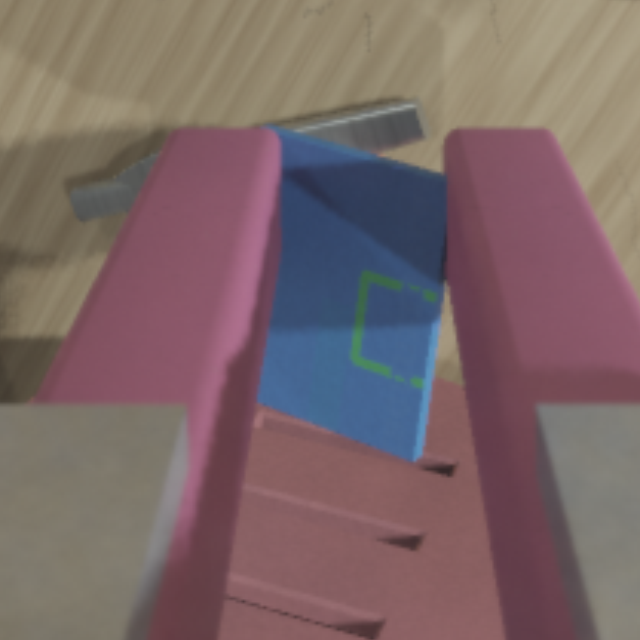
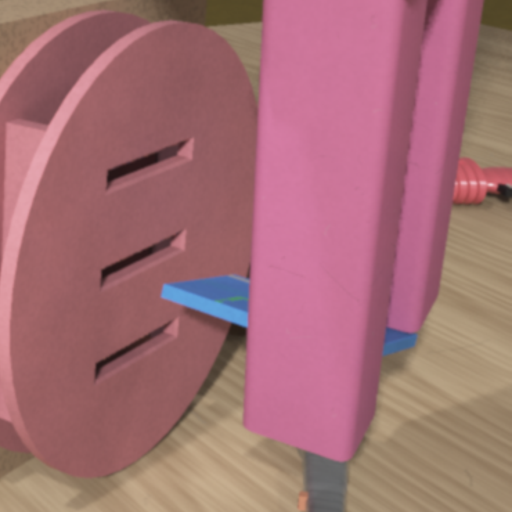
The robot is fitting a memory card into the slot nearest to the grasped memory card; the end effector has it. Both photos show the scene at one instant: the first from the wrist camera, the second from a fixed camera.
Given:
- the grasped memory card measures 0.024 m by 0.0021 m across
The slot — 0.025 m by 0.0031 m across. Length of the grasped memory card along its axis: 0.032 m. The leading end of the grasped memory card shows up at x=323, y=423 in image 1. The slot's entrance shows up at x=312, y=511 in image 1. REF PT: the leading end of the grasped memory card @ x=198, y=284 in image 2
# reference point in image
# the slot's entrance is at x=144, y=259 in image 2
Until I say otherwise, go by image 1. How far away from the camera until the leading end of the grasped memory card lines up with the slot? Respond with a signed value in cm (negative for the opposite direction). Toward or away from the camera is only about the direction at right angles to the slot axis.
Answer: -0.19
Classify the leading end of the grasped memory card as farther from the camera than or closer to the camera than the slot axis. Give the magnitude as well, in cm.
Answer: Farther, 0.19 cm
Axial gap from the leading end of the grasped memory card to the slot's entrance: 1.00 cm
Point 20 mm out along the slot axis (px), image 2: x=254, y=290
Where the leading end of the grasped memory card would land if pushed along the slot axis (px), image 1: x=314, y=502
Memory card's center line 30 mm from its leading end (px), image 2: x=375, y=344
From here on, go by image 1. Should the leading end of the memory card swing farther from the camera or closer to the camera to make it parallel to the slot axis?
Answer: Farther
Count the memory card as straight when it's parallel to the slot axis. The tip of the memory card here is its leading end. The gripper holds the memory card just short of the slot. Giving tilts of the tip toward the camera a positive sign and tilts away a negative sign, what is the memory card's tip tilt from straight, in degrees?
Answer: +3°
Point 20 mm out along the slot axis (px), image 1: x=329, y=350
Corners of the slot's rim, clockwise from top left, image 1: x=214, y=477, x=422, y=533, x=414, y=548, x=204, y=491
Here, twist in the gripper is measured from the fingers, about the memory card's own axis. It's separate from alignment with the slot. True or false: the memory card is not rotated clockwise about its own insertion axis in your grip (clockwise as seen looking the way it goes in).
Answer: False
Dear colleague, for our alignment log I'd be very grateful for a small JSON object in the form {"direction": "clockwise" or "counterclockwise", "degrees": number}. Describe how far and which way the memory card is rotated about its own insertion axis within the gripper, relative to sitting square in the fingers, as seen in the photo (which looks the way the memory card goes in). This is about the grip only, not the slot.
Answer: {"direction": "clockwise", "degrees": 29}
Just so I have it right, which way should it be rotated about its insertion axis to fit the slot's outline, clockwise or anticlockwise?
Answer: Anticlockwise
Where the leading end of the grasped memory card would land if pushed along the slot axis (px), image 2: x=144, y=269
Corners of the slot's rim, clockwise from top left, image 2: x=102, y=271, x=184, y=232, x=183, y=249, x=101, y=289
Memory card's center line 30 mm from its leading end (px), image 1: x=354, y=169
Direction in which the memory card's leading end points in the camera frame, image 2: [-0.77, -0.27, 0.58]
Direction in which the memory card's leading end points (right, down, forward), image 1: [-0.12, 0.97, 0.22]
